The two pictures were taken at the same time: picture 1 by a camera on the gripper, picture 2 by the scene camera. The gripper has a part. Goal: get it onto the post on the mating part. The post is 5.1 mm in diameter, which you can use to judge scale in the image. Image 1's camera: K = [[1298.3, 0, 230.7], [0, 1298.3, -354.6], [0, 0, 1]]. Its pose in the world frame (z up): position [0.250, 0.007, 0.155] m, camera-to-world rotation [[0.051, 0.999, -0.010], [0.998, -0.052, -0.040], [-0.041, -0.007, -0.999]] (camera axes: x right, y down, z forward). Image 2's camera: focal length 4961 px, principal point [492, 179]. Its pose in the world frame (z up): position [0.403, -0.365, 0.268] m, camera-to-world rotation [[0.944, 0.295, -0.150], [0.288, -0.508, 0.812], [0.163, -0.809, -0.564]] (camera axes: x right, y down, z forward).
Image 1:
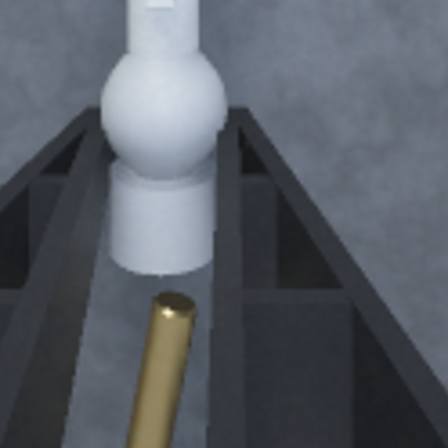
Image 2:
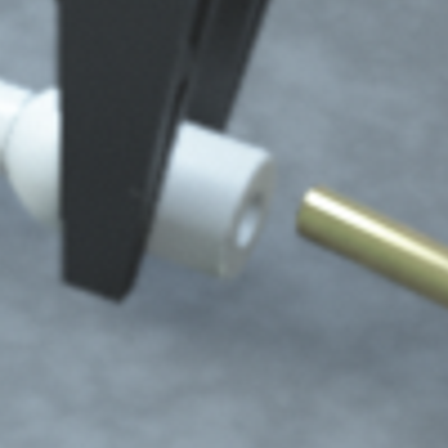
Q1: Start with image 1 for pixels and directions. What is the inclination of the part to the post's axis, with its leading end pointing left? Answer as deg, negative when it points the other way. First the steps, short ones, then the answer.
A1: Leading end at [163, 250]
20 mm back along its center line: [163, 72]
If it were straight, that would be at [196, 76]
The difference has a component of 32.8 px left
At about 8.88 px/mm, that's 32.8 / 8.88 = 3.7 mm
Its rear end leans asin(3.7 / 20) = 11° that way, so its leading end points right
Answer: -11

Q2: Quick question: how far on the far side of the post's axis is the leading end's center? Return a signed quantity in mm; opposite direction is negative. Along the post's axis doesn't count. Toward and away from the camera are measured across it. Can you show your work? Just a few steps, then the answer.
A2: Image 1: leading end at [163, 250], post at [175, 301]
Image 2: leading end at [250, 218], post at [308, 209]
Let g be the gap along the axis, d the offset away from image 1's camera, and s the offset to the right in image 1
s ≈ -2.3 mm
In image 1 it looks 4.8 mm out along the axis: 0.89 g + 0.45 d = 4.8
In image 2 it looks 3.0 mm across the axis (down is positive): 0.79 d - 0.62 s = 3.0
Solving: g = 4.4 mm, d = 2.0 mm
Answer: +2.0
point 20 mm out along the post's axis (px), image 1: [208, 124]
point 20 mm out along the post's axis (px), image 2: [124, 119]
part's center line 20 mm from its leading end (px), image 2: [49, 146]
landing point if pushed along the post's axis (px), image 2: [291, 238]
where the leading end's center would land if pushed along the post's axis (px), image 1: [156, 288]

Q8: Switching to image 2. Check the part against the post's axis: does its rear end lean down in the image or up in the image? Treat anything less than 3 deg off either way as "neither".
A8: down

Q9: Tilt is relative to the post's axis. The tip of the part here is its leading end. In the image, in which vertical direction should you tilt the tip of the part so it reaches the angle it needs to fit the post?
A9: Down
